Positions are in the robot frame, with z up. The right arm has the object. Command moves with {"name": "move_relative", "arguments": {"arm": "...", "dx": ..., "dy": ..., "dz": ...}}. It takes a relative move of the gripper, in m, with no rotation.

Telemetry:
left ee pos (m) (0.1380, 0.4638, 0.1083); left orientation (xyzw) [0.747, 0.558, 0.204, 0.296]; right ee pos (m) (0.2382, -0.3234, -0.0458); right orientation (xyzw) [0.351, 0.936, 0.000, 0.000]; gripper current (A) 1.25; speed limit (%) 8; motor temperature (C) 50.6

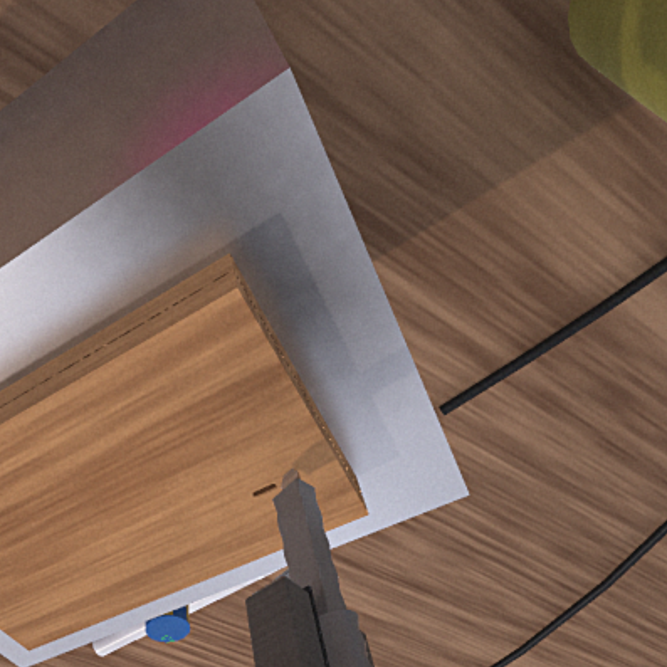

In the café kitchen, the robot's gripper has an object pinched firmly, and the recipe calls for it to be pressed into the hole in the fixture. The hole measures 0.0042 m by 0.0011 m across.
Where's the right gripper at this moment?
(0.2382, -0.3234, -0.0458)
